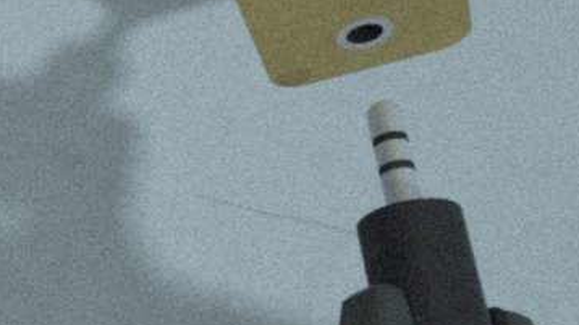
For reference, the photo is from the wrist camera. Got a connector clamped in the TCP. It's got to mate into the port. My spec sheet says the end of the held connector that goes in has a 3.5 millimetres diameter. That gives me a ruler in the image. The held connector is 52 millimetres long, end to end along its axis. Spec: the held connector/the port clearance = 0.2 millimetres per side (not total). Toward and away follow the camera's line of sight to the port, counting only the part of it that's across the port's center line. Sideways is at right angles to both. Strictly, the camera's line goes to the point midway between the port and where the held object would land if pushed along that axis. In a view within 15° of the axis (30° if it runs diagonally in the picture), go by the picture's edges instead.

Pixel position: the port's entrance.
(364, 33)

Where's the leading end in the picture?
(382, 106)

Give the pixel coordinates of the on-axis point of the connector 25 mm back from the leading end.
(430, 317)

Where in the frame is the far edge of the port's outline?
(366, 42)

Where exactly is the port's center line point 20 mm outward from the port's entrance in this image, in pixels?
(400, 189)

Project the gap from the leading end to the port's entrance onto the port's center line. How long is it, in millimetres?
10 mm

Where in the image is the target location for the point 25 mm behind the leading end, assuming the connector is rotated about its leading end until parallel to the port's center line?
(430, 317)

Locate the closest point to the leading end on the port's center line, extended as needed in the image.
(381, 106)

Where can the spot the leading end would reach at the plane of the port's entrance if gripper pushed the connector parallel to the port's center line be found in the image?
(365, 33)
